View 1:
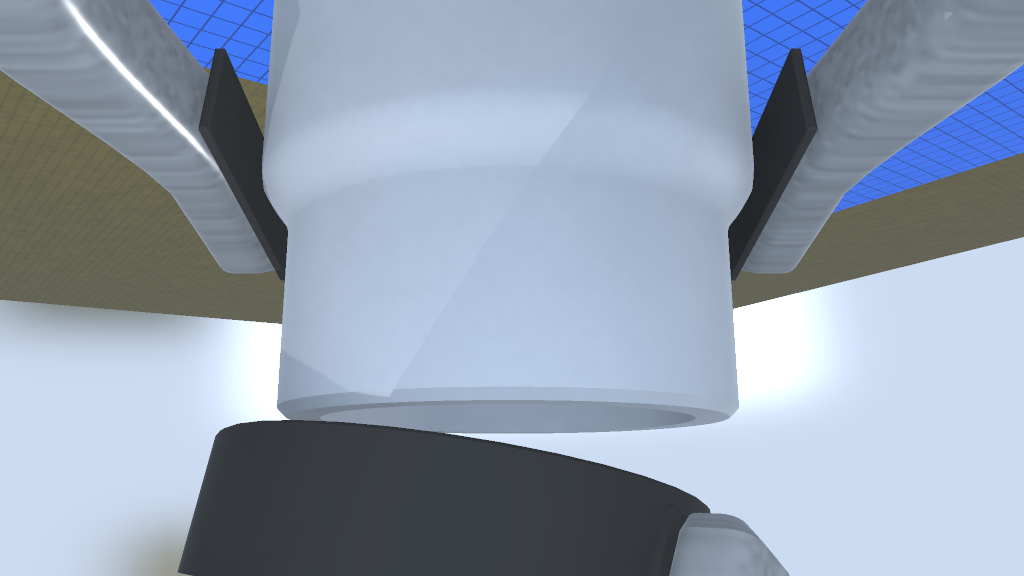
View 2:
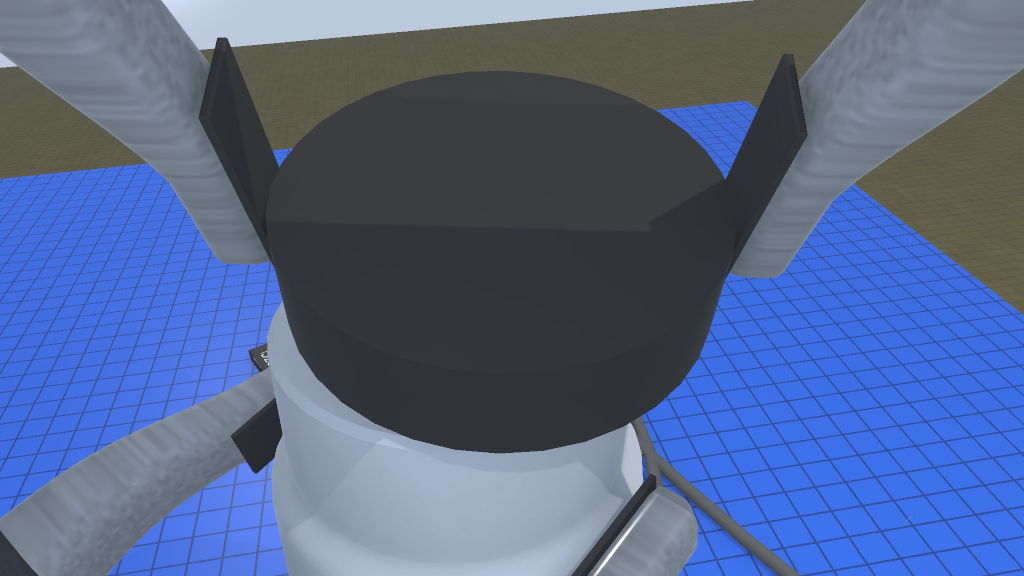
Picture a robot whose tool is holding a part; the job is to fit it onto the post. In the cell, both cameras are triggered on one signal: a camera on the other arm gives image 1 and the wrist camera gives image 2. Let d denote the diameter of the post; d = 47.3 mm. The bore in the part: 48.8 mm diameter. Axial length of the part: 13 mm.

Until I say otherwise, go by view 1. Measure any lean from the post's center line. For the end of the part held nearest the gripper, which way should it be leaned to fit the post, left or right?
right
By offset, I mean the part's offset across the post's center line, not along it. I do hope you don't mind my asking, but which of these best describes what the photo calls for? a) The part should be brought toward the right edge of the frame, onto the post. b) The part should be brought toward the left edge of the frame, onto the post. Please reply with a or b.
a
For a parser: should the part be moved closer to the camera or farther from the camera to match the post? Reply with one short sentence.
It should be moved closer to the camera.
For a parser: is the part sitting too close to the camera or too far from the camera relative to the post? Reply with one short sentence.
It is too far from the camera.
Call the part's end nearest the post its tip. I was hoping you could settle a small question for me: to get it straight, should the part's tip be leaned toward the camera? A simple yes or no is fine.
Yes
